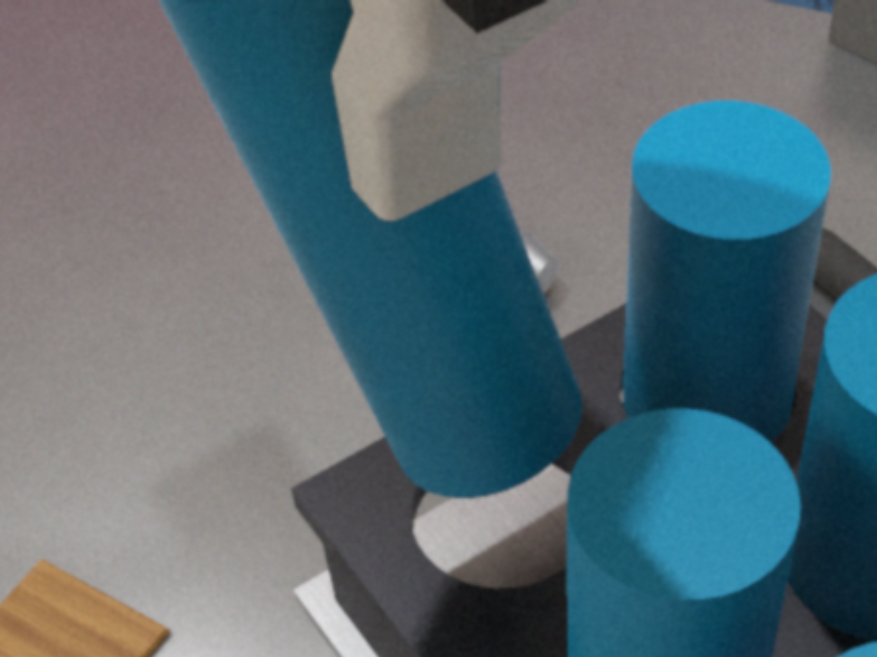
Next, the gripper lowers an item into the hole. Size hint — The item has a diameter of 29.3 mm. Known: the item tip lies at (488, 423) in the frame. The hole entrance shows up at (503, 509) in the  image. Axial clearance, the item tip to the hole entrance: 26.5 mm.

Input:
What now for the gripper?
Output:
Tilt the item's tail end 15° right and 7° towards the camera, pivoting on its tip. Move the item 0.002 m right and 0.003 m away from the camera. Then push it straight in.
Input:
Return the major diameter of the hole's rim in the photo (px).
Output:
185 px
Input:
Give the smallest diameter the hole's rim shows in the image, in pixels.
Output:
151 px
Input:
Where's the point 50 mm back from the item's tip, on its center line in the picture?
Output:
(371, 162)
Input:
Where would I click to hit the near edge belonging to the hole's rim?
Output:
(508, 587)
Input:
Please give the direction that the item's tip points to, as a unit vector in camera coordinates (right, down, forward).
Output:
[0.28, 0.65, 0.71]
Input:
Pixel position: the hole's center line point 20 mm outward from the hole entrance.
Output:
(499, 434)
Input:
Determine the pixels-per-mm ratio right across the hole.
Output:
6.1
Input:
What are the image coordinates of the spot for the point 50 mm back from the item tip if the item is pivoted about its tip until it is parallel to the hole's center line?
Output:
(471, 178)
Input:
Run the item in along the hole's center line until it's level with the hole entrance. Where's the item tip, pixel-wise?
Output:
(495, 522)
